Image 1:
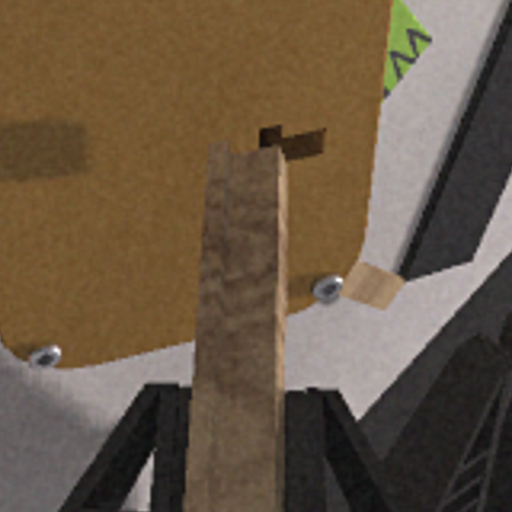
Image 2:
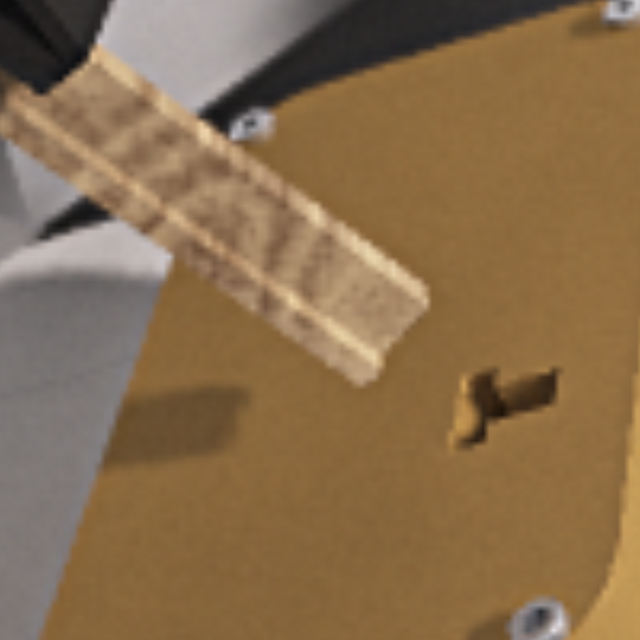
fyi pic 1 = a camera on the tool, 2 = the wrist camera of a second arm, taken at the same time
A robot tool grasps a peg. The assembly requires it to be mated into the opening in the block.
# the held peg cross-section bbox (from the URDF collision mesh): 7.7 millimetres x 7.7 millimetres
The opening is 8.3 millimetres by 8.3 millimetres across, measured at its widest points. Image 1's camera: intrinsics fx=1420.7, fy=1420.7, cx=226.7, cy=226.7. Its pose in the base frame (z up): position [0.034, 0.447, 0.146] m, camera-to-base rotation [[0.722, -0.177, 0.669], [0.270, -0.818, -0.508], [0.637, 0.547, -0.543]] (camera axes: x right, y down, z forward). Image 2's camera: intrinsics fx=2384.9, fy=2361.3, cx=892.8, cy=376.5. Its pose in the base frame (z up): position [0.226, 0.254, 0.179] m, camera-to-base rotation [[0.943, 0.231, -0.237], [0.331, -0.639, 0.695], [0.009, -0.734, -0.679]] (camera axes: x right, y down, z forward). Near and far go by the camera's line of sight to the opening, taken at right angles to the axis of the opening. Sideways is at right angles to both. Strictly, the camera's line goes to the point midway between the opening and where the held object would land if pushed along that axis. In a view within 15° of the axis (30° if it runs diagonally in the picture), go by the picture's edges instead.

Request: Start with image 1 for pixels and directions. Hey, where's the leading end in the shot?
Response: (250, 160)
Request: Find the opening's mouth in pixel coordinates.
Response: (291, 149)
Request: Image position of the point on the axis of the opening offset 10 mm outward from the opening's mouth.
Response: (322, 203)
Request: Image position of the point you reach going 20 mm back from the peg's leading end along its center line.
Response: (246, 289)
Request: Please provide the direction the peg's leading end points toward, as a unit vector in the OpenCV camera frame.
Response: [0.04, -0.71, 0.71]
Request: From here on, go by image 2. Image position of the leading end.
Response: (396, 331)
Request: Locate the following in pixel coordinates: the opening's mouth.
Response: (506, 399)
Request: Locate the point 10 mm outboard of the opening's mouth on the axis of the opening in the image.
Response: (445, 307)
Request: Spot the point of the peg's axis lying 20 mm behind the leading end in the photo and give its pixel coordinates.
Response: (186, 180)
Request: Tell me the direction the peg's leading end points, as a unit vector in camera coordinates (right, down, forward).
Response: [0.66, 0.55, 0.52]
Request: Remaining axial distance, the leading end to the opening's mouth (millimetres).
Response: 5 mm
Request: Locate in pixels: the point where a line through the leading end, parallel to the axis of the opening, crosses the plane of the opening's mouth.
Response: (429, 380)
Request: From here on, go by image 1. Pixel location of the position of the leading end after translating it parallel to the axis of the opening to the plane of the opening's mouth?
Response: (234, 130)
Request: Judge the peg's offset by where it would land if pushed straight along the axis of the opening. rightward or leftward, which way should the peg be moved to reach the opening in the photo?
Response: rightward
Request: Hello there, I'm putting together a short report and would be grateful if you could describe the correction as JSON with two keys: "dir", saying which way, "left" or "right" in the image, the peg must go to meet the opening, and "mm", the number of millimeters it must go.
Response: {"dir": "right", "mm": 5}
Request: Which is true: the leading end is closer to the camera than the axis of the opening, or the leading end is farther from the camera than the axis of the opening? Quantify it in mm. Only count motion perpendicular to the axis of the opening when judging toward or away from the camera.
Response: 7 mm closer
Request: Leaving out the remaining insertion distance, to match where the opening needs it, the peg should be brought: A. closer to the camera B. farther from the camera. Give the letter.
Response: B
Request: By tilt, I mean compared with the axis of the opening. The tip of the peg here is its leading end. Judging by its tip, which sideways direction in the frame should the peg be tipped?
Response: Left
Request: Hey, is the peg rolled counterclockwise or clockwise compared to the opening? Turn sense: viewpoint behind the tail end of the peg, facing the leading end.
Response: Counterclockwise
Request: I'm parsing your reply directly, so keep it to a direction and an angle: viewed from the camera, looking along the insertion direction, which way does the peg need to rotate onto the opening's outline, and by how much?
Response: clockwise 17°
